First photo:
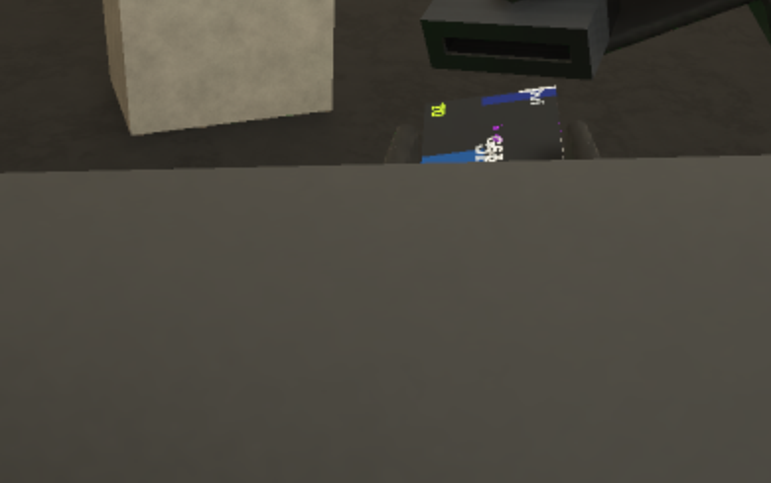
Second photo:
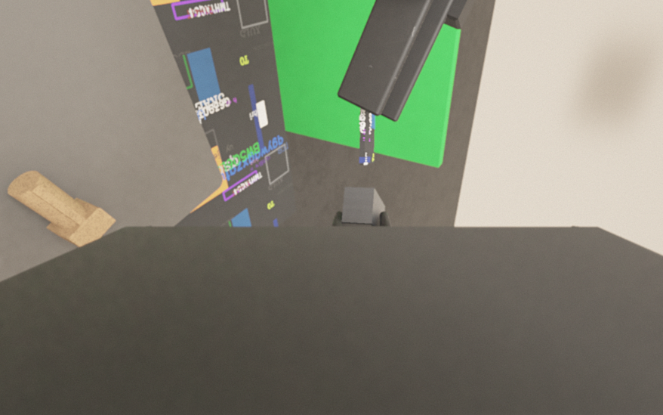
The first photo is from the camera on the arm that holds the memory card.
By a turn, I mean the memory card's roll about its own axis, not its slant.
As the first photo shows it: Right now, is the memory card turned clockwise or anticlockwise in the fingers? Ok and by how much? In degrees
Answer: anticlockwise, 8.0 deg
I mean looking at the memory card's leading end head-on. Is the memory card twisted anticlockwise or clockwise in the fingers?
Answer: clockwise
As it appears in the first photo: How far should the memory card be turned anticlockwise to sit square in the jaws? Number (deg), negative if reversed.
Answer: -8.0
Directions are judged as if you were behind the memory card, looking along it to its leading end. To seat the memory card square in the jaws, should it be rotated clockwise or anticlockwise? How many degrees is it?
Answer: clockwise, 8.0 deg
